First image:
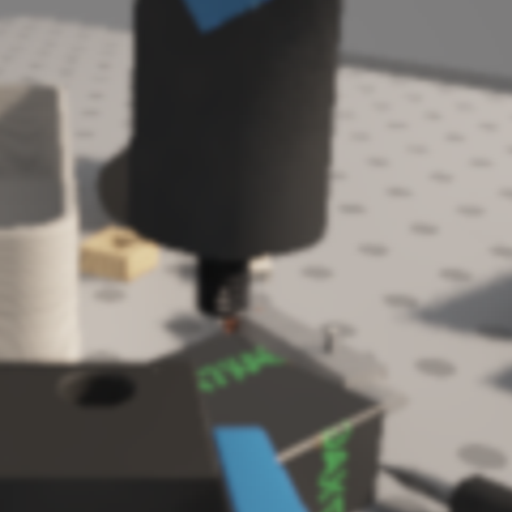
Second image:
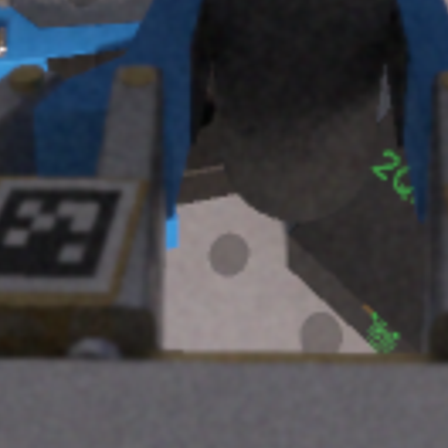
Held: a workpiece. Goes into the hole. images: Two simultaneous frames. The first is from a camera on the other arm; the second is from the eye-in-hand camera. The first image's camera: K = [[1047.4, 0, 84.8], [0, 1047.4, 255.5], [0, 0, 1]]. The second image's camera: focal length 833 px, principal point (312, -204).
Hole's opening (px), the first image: (97, 388)
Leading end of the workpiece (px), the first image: (221, 308)
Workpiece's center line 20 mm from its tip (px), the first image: (226, 197)
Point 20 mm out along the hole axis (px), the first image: (97, 266)
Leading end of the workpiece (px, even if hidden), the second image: (296, 170)
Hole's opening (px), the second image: (192, 107)
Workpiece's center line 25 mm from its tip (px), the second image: (297, 121)
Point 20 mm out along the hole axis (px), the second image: (186, 66)
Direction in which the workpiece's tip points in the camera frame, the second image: [-0.02, 0.72, 0.69]
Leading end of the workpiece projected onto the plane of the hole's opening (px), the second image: (296, 176)
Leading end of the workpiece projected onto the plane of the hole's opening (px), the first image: (220, 327)
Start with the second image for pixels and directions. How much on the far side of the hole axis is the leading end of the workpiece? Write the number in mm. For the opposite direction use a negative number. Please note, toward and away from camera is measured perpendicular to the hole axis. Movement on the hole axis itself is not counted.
-20.1
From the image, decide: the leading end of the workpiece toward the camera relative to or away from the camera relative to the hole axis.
Toward
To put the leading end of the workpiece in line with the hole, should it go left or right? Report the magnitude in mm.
Left, 23.2 mm
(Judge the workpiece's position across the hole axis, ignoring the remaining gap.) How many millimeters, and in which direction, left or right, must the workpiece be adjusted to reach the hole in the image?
23.2 mm, left
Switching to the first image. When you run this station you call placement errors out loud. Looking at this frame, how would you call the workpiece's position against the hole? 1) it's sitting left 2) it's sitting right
2
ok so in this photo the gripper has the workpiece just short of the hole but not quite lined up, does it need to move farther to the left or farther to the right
farther to the left
